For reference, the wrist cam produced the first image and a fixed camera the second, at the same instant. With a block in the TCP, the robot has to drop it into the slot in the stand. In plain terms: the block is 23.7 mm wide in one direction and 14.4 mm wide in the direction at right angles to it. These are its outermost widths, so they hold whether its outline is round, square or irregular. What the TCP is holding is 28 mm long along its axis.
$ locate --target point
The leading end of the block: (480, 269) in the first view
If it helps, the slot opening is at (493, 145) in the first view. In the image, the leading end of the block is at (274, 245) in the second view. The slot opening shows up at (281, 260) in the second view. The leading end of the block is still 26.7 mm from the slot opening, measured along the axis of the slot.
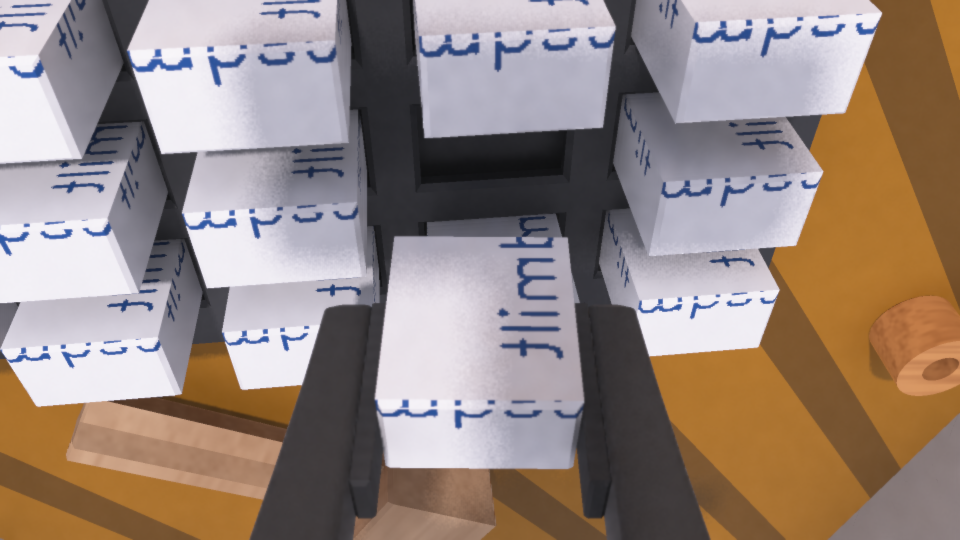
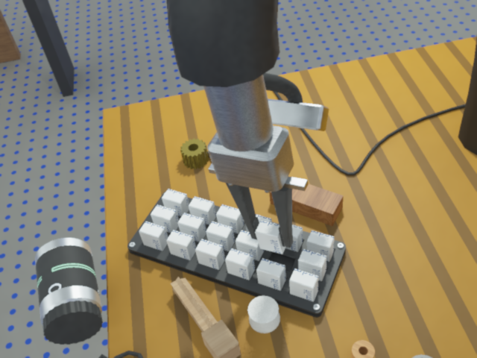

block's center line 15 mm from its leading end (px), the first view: (480, 351)
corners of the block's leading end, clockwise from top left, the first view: (400, 236), (561, 237), (554, 300), (406, 299)
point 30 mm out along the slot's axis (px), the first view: (518, 269)
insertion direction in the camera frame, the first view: [-0.10, -0.69, 0.72]
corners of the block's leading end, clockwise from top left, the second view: (266, 238), (286, 243), (282, 253), (261, 248)
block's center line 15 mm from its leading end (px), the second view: (271, 236)
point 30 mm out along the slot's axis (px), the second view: (279, 243)
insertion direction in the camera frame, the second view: [0.10, 0.67, 0.73]
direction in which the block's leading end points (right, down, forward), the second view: [0.21, 0.67, 0.71]
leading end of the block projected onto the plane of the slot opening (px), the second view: (275, 261)
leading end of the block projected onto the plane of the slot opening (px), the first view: (464, 160)
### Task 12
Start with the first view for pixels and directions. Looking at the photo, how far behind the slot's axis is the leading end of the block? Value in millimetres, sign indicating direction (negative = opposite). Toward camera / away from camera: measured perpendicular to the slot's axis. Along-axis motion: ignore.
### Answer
2
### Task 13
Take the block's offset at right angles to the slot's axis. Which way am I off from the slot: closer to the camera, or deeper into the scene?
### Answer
Deeper into the scene.
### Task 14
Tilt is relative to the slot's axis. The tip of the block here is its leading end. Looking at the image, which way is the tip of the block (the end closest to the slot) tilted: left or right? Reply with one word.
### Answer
right
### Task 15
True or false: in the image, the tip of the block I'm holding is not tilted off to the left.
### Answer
True
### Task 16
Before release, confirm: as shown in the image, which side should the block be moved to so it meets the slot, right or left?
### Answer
Right
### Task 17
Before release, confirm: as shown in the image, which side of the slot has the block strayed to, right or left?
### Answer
Left
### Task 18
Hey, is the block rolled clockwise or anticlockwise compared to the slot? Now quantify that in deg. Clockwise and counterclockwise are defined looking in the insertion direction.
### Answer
0.0°
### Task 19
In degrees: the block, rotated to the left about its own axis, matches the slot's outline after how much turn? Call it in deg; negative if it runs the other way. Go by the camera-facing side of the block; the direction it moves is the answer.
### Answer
0.0
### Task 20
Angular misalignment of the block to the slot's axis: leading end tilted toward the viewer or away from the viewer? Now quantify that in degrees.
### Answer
1.2° toward
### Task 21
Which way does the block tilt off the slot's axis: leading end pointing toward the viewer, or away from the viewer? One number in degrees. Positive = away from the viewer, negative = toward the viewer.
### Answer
-1.2
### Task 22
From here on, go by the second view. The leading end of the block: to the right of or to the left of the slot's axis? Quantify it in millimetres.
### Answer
6 mm left
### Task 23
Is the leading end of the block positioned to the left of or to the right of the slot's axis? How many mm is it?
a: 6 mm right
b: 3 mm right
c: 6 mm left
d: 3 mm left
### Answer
c
